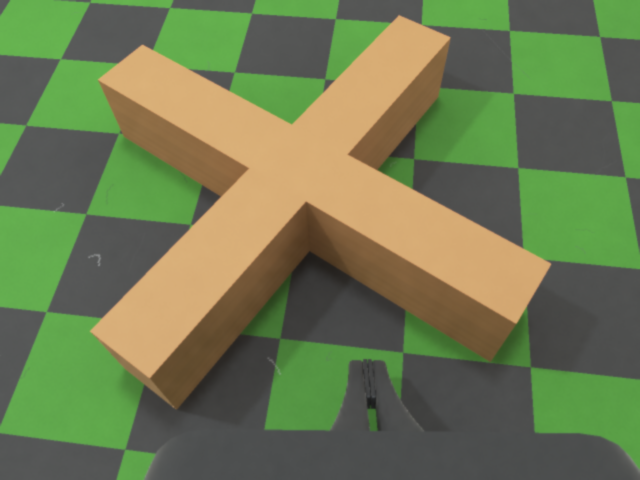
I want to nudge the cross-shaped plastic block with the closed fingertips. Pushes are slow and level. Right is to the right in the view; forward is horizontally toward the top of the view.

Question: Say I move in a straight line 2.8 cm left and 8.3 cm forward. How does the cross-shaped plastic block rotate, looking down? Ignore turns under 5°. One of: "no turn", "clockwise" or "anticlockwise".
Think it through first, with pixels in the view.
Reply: The push goes from (367, 364) to (285, 153).
In the view, it goes mostly up.
The center of mass is at (300, 189). Projected to the push's height, it's at (301, 197).
The push's line passes through the center of mass.
Pushing up, through the center of mass, slides it with almost no turn.
Answer: no turn

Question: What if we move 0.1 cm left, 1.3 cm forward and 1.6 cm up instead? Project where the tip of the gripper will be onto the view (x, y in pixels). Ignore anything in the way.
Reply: (363, 302)
